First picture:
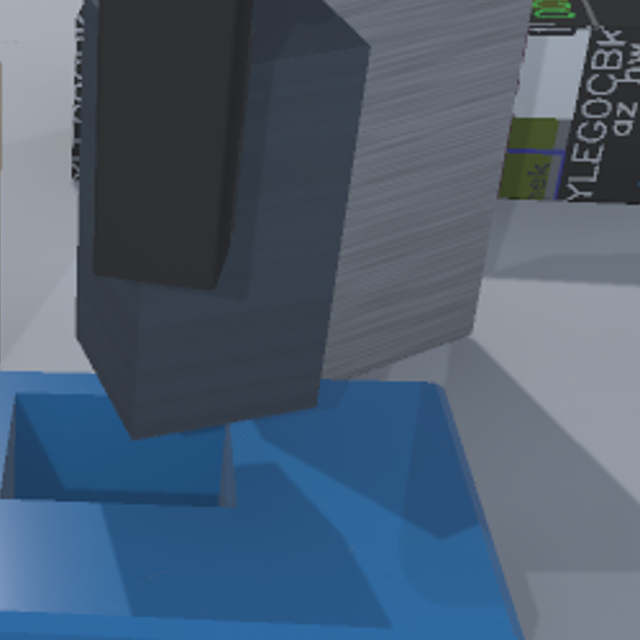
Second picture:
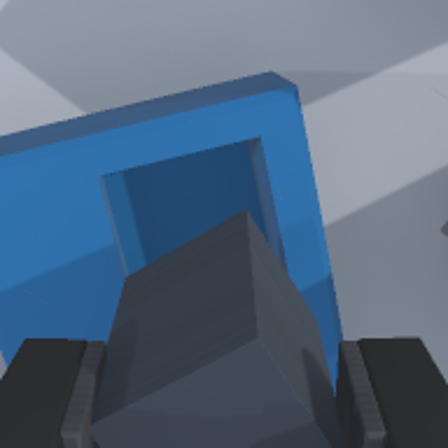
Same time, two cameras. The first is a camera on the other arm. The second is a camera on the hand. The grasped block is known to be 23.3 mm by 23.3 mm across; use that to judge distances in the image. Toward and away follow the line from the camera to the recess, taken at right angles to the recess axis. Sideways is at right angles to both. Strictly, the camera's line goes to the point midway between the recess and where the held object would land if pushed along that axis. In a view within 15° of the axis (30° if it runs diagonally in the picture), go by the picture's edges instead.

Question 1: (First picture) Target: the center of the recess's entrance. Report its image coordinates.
(118, 446)

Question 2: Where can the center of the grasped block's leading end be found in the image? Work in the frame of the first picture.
(191, 370)

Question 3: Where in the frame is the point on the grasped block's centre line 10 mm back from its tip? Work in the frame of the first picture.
(197, 302)

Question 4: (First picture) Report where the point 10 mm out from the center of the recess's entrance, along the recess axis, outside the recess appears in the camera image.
(122, 376)

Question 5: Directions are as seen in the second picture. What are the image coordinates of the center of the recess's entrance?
(197, 234)

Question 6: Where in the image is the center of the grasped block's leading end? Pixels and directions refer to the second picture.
(222, 299)

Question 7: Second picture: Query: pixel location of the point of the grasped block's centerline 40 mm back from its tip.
(222, 431)

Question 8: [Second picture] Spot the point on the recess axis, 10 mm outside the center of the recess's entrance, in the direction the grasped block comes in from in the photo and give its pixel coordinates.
(205, 252)

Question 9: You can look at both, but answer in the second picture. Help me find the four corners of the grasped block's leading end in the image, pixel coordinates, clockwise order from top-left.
(125, 277), (246, 208), (316, 319), (199, 381)

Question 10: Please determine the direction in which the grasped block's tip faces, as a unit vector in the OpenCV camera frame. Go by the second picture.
[-0.01, -0.25, 0.97]

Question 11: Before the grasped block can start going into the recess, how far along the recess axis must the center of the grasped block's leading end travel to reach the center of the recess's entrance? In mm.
10.6 mm

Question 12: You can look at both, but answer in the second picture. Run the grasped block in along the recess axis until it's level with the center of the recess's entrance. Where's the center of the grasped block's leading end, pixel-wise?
(213, 276)

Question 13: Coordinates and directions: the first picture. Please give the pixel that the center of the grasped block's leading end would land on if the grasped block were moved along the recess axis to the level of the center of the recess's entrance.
(185, 445)

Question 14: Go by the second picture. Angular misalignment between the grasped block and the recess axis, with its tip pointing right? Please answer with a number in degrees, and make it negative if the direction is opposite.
+9

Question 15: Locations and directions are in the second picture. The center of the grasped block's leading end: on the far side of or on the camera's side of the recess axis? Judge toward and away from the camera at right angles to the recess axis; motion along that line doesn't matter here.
Far side

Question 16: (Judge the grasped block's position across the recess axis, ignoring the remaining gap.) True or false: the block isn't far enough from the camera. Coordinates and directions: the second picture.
False

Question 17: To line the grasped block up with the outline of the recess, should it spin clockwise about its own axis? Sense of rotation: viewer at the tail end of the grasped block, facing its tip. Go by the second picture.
Yes

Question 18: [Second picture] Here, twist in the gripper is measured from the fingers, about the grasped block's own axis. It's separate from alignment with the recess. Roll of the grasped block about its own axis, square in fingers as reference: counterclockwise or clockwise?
Counterclockwise

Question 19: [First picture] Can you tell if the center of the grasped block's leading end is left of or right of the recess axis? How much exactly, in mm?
Right, 8.5 mm

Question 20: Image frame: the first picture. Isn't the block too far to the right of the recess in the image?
Yes

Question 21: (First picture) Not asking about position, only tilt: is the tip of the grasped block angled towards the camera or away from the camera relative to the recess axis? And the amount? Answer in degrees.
Away, 9°
